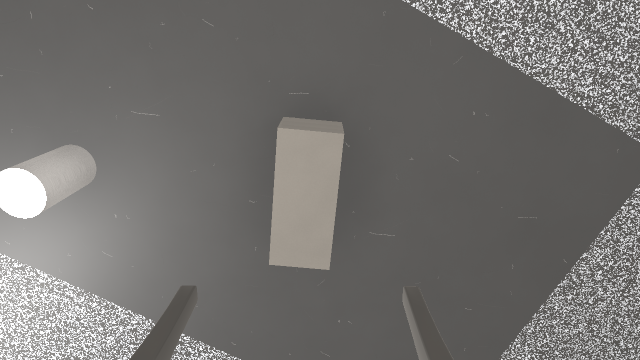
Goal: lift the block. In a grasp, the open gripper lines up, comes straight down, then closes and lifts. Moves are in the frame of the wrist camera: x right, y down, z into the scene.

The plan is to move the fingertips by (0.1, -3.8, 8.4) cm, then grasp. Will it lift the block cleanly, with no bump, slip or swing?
Yes

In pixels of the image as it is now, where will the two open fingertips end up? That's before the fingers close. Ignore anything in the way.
(238, 190) and (376, 190)

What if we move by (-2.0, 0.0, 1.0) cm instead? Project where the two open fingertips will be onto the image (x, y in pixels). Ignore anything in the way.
(156, 286) and (350, 287)

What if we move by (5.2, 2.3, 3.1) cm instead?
(326, 324) and (501, 325)

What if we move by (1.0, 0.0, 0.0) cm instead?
(223, 292) and (429, 293)
